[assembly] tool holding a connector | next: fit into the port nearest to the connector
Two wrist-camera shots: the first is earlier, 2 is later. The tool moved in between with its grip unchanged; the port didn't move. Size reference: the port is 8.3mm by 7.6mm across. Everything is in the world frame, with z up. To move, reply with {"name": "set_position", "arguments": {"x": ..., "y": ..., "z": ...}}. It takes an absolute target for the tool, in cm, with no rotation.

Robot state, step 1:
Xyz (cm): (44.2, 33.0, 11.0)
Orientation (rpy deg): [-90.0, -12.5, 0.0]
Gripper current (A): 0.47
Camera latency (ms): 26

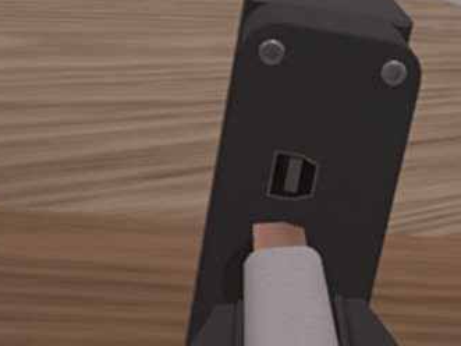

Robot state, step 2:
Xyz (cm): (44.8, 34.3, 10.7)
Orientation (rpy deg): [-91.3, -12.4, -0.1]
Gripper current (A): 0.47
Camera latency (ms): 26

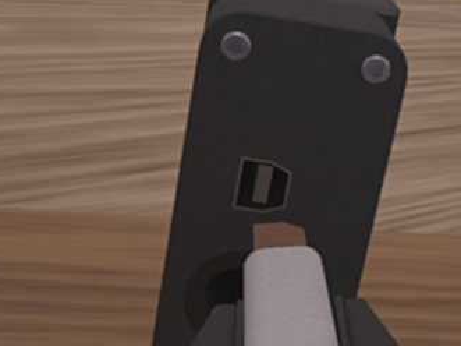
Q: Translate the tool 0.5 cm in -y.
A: {"name": "set_position", "arguments": {"x": 44.8, "y": 33.8, "z": 10.7}}
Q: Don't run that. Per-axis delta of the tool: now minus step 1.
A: (0.6, 1.3, -0.3)
